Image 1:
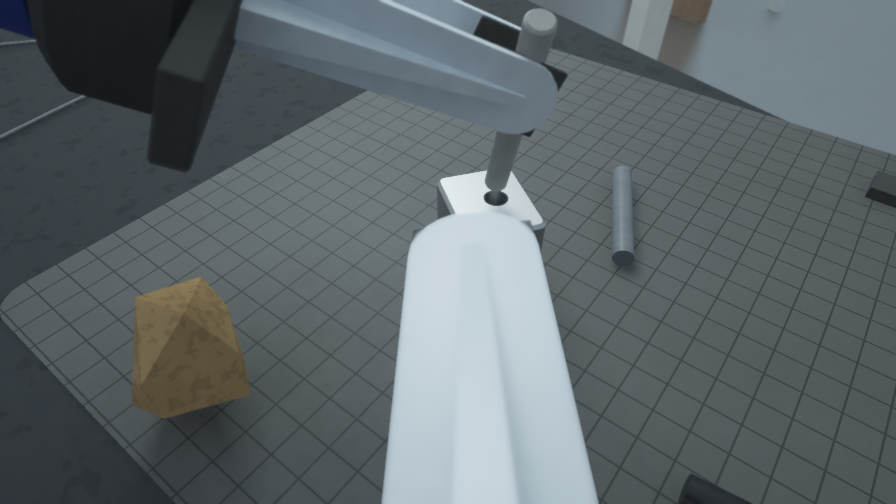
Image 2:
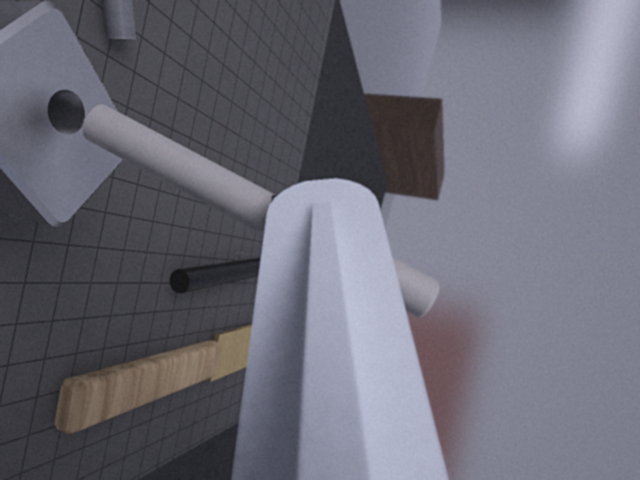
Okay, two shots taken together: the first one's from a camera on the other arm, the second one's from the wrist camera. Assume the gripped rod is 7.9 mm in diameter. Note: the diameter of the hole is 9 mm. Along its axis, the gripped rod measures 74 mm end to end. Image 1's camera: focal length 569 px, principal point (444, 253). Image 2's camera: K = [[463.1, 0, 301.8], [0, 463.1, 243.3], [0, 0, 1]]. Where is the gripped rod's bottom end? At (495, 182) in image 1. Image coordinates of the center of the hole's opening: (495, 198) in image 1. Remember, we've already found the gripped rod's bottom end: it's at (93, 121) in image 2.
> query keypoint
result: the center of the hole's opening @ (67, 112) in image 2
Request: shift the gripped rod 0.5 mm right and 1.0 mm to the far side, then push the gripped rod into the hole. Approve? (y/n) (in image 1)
No. Swing the gripped rod's tail end 5.5° left and 23.1° to the far side, pivoting on its tip. Then make that move, and guide it straight in.
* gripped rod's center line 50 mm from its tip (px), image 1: (521, 89)
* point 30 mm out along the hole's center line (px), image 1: (502, 124)
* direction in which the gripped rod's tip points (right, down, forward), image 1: [-0.05, 0.38, 0.92]
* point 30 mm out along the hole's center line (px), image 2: (186, 125)
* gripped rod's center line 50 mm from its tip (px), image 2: (315, 239)
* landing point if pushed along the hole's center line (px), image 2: (66, 118)
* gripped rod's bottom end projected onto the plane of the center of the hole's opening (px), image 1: (494, 199)
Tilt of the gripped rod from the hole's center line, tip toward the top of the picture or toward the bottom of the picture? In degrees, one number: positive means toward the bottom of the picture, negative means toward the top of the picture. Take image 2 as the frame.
-20.1
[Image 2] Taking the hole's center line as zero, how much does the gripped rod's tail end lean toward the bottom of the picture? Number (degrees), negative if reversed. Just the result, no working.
20.1
